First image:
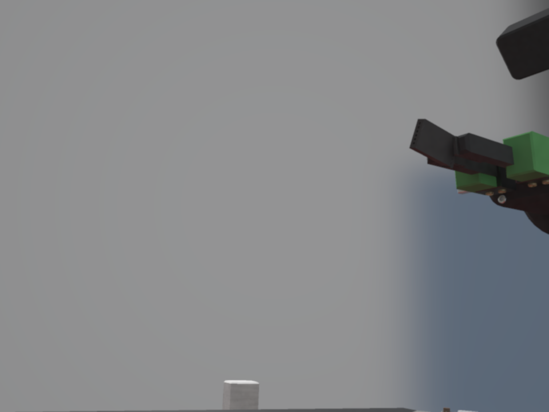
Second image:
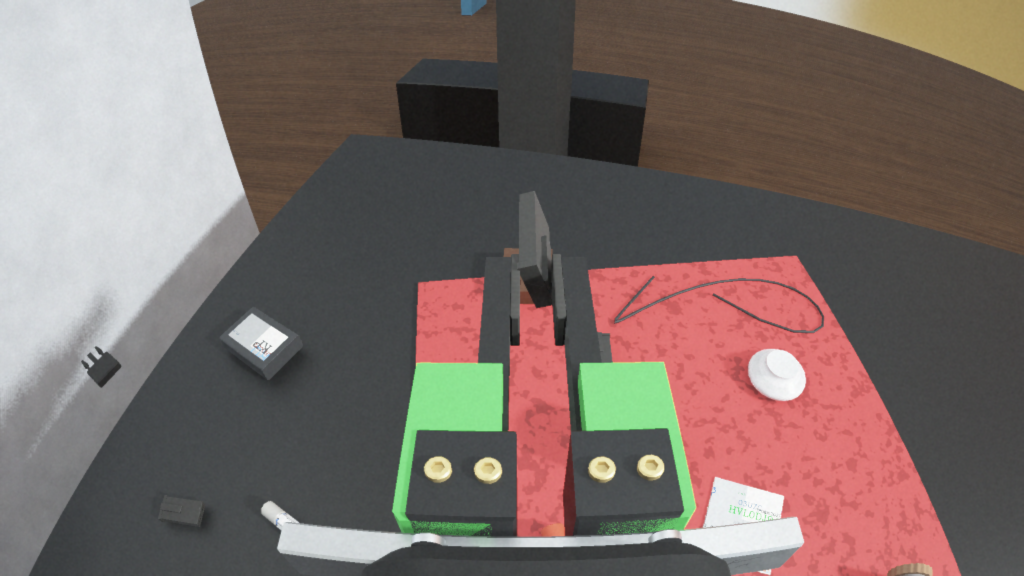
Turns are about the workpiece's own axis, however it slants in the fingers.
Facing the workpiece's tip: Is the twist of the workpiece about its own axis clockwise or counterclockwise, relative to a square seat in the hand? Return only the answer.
Clockwise
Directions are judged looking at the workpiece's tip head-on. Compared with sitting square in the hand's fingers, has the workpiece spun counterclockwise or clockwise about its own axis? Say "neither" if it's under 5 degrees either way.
Clockwise
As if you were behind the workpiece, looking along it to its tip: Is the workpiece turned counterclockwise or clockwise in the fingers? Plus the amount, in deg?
Counterclockwise, 17.7 degrees
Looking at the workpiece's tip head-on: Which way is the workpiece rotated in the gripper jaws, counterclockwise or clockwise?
Clockwise
